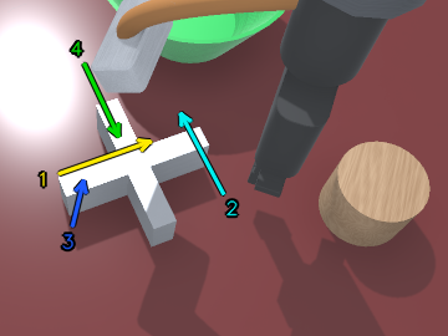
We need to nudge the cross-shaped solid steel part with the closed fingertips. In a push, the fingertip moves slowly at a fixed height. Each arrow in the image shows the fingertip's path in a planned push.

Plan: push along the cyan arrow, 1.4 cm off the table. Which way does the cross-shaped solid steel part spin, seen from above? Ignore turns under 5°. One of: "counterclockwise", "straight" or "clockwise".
counterclockwise
